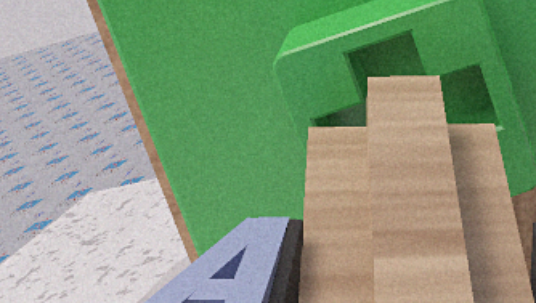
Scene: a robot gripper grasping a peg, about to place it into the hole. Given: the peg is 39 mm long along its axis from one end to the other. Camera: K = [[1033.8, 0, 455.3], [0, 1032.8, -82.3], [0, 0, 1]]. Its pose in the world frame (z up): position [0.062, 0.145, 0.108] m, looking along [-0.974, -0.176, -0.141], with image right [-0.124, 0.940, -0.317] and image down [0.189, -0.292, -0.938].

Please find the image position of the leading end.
(401, 154)

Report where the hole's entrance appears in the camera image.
(407, 123)

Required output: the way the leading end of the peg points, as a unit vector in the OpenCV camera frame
[-0.10, -0.40, 0.91]

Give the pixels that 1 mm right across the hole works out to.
7.3

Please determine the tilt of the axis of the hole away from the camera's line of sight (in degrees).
19°

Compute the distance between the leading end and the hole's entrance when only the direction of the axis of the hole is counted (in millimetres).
9 mm

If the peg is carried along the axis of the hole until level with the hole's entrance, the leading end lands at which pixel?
(403, 131)

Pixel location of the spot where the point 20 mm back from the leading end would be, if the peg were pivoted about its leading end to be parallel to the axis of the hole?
(397, 221)

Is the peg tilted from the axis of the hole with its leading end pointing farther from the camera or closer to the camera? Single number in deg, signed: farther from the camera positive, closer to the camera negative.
-15

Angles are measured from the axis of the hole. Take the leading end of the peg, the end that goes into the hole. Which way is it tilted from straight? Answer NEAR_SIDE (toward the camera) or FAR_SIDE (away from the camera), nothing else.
NEAR_SIDE

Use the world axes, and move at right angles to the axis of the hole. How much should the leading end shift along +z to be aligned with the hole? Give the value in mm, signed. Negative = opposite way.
1

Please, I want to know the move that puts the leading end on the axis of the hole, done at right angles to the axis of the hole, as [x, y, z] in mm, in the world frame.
[-0.1, 0.9, 0.8]

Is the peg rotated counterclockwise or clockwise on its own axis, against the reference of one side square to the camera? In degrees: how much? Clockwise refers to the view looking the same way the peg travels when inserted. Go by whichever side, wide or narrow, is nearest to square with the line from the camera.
Clockwise, 5°

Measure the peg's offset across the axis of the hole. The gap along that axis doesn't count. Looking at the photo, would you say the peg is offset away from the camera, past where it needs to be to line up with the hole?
Yes

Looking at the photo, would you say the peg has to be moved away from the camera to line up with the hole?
No

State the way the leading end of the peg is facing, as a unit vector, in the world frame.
[-0.95, -0.13, 0.28]

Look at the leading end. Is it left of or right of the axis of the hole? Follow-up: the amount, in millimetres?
Left, 1 mm

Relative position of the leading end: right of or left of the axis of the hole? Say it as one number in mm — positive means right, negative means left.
-1

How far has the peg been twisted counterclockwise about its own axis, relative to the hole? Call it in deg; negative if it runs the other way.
-20

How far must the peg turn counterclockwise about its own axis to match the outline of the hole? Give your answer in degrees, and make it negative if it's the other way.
20

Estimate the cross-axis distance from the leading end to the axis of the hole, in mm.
1 mm
